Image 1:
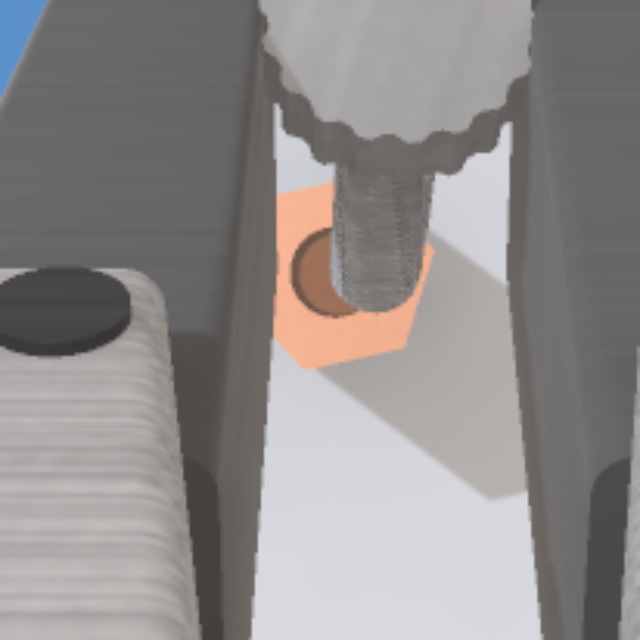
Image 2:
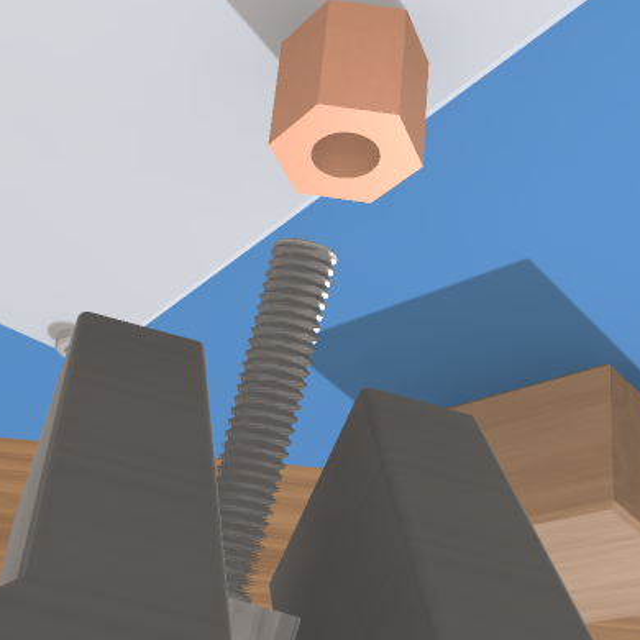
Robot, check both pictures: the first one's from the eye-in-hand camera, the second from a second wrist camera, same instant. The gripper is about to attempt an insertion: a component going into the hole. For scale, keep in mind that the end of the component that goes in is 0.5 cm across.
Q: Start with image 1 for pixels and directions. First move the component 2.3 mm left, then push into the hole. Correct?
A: Not yet. Tilt the component's tail end 21° down in the image, pivoting on its tip. Then make that move, and guide it straight in.
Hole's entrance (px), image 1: [335, 272]
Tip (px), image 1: [375, 272]
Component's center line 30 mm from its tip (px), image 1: [399, 17]
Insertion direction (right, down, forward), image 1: [-0.02, 0.05, 1.00]
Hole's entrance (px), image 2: [345, 155]
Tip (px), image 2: [306, 249]
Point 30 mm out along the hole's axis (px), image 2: [312, 509]
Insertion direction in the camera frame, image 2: [0.15, -0.88, 0.45]
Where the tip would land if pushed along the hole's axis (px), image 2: [317, 146]
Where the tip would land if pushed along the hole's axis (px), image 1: [374, 273]
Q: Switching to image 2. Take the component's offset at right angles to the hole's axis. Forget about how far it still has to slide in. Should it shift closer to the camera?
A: No
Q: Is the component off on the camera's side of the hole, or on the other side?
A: the camera's side
